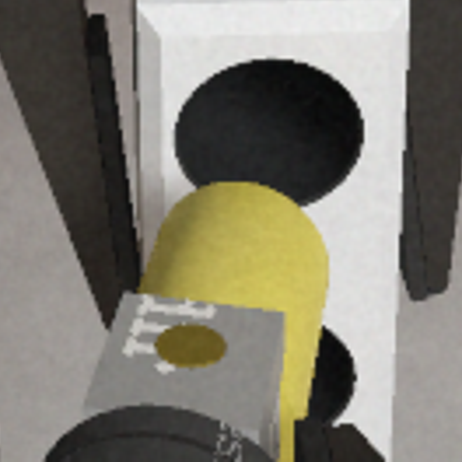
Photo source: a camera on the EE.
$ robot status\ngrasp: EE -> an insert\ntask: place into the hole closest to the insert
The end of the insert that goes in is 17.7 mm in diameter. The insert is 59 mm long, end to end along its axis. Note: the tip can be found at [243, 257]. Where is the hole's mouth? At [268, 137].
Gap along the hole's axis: 0.0134 m
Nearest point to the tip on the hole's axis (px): [282, 223]
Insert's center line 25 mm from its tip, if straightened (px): [267, 455]
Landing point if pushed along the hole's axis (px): [232, 170]

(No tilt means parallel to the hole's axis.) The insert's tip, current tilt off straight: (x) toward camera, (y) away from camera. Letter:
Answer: y

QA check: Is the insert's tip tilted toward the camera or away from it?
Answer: The tip is tilted 12° away from the camera.

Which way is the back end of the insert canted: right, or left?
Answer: It's canted left.

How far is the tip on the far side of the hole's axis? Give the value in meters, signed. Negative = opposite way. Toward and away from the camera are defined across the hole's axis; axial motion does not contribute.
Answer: 0.0037

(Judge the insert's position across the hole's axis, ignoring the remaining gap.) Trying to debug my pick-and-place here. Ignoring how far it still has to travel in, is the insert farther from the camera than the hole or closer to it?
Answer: Farther
